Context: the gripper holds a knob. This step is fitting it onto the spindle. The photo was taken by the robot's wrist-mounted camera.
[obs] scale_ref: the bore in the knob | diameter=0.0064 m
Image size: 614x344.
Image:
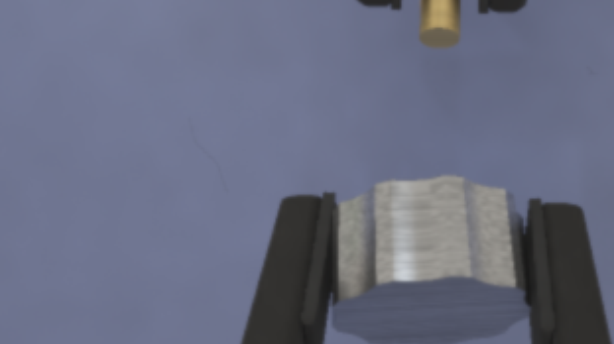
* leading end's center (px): (426, 218)
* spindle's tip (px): (439, 38)
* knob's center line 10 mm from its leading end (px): (430, 288)
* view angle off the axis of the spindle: 59°
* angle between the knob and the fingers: 19°
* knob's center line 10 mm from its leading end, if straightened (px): (424, 291)
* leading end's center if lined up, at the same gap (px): (434, 208)
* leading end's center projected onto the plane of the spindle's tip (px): (432, 51)
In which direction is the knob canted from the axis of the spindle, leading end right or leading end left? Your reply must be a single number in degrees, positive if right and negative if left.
-5
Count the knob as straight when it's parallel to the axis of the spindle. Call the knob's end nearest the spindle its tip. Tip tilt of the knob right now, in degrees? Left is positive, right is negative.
+5°
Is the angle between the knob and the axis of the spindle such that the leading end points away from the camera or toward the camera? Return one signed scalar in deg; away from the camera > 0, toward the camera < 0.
6
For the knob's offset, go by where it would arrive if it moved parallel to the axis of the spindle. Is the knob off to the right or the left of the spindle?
It's off to the left.
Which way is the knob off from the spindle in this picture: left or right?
left
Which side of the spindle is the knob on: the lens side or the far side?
the far side
